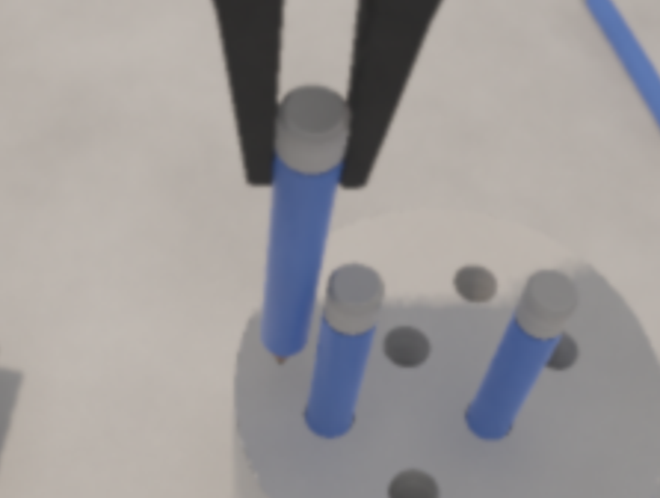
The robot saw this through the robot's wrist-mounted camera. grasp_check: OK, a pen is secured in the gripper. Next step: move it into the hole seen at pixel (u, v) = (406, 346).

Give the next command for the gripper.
Tilt the pen's top 8° away from the viewer, pivoting on its bottom. Shift the pen 26.1 mm to the right and 10.4 mm away from the viewer. Then guide it straight in.
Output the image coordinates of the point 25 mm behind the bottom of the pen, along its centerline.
(286, 316)
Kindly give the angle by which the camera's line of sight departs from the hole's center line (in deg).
31
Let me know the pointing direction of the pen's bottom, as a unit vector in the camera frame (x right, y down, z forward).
[-0.02, 0.51, 0.86]
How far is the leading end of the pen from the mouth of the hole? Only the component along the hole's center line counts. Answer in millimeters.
0.2 mm
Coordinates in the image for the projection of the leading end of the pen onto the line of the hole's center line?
(406, 346)
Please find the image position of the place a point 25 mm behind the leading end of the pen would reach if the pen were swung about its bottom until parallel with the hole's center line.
(286, 300)
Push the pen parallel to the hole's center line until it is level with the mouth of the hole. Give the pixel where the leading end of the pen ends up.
(280, 363)
